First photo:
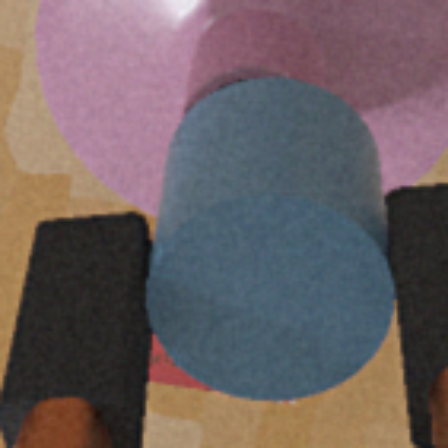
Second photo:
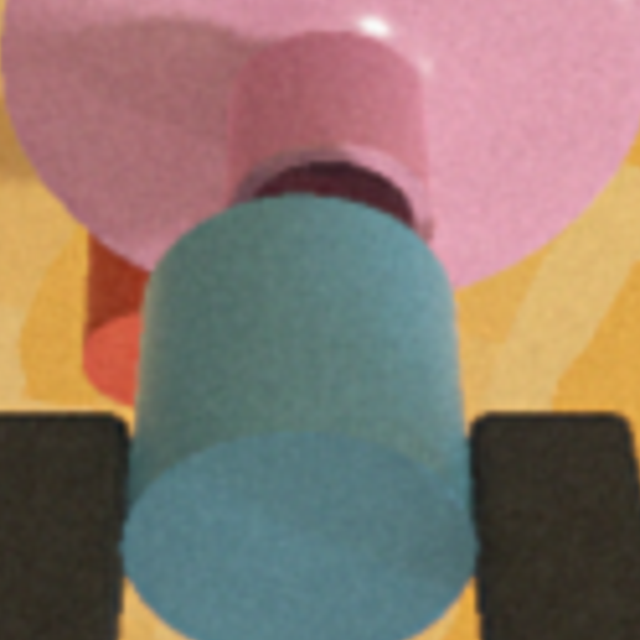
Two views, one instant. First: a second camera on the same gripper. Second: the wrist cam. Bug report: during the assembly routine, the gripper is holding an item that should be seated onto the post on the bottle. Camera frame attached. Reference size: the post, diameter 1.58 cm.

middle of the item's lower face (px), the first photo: (273, 170)
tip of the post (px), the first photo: (253, 130)
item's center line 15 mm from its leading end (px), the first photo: (271, 261)
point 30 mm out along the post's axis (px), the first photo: (245, 312)
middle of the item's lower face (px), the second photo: (299, 310)
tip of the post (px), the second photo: (329, 227)
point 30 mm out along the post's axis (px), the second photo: (335, 567)
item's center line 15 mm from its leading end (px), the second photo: (299, 481)
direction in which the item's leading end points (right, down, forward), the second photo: [0.00, -0.53, 0.85]
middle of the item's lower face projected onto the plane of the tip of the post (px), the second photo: (299, 228)
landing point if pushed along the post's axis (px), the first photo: (274, 128)
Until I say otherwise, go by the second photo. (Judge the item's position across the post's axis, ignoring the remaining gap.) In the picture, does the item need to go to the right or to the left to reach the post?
It needs to go to the right.
